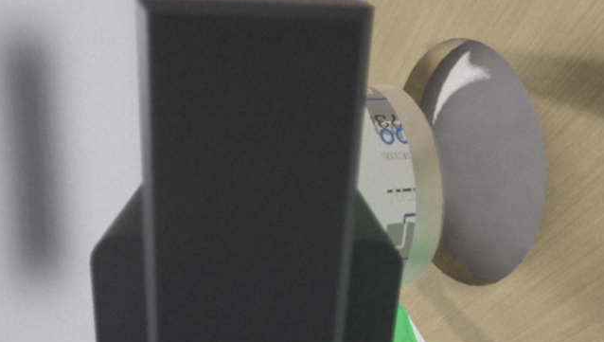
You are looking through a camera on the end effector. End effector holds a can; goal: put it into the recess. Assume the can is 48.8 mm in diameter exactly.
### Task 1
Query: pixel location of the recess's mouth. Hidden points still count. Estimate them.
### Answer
[454, 161]

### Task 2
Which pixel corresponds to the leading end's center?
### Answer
[395, 183]

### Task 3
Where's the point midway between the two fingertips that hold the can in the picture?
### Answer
[250, 170]

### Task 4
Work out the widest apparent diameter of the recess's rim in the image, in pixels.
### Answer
248 px

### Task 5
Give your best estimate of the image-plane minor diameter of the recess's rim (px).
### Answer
150 px

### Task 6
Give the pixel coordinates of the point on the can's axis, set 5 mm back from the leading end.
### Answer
[376, 185]

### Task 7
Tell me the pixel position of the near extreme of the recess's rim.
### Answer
[544, 151]

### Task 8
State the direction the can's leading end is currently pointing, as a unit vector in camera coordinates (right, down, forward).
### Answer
[0.96, -0.05, 0.27]

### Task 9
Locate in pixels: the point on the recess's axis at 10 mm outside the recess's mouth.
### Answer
[417, 165]

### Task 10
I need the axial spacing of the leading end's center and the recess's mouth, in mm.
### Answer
11.1 mm

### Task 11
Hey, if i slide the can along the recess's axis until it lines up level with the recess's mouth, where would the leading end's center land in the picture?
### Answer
[434, 180]

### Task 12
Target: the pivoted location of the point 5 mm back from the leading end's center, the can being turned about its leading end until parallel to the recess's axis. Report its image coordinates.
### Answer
[376, 185]

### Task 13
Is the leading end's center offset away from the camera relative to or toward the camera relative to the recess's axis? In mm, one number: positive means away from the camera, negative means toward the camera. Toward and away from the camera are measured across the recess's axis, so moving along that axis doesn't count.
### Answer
9.3

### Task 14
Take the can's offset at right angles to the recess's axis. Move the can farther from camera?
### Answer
No

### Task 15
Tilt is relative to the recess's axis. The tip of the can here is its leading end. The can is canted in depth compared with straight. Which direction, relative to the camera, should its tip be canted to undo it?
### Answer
Away from the camera

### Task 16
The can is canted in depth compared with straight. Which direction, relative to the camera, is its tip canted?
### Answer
Toward the camera

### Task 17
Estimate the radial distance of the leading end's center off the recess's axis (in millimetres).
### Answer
10.1 mm
